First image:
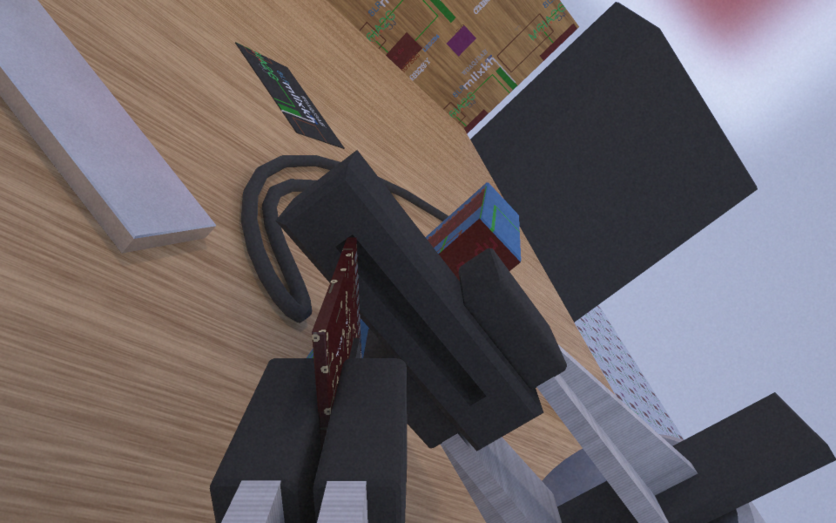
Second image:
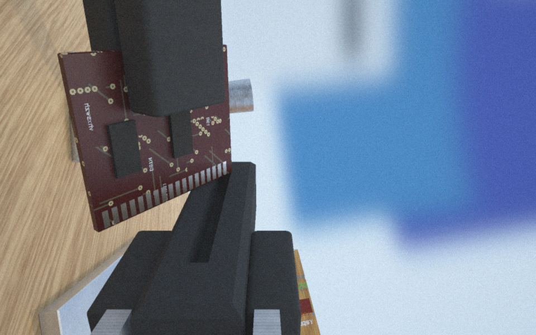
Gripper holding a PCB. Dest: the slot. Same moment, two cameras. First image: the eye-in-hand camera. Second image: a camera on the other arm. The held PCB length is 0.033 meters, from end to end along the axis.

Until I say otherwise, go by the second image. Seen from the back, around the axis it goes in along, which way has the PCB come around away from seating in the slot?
Clockwise
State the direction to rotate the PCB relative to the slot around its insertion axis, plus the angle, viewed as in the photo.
counterclockwise, 37°
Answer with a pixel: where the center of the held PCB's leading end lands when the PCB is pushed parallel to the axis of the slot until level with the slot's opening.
(174, 197)
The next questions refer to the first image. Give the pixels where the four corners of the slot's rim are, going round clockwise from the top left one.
(335, 246), (352, 234), (486, 396), (470, 406)
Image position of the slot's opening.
(415, 325)
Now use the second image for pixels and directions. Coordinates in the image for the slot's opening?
(213, 206)
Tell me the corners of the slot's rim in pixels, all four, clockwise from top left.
(217, 171), (231, 171), (208, 262), (185, 262)
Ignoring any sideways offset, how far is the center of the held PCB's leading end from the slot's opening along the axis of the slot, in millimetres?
0.2 mm
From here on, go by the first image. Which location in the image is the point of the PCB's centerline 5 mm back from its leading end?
(353, 350)
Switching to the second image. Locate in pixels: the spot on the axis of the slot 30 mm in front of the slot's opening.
(205, 68)
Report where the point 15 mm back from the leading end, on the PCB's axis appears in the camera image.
(168, 135)
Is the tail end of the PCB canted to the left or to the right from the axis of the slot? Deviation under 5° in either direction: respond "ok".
ok
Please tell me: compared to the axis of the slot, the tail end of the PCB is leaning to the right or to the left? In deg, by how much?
0°
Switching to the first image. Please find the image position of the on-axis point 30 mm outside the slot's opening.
(412, 433)
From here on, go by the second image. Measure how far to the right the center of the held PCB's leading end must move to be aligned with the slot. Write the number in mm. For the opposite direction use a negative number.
8.7
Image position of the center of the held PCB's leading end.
(174, 196)
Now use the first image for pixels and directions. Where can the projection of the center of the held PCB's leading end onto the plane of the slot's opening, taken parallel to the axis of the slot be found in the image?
(356, 336)
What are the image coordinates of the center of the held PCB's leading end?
(356, 336)
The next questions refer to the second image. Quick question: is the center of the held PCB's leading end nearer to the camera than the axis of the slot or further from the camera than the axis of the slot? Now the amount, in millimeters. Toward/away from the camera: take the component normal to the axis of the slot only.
Further, 6.8 mm
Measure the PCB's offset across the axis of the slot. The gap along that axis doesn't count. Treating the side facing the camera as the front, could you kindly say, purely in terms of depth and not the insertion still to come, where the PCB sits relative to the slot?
Behind it
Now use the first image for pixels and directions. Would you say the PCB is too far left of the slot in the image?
Yes
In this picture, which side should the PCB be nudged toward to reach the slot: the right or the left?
It should be nudged toward the right.
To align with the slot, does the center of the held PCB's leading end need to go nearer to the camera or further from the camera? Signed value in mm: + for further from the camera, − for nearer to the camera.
-3.6
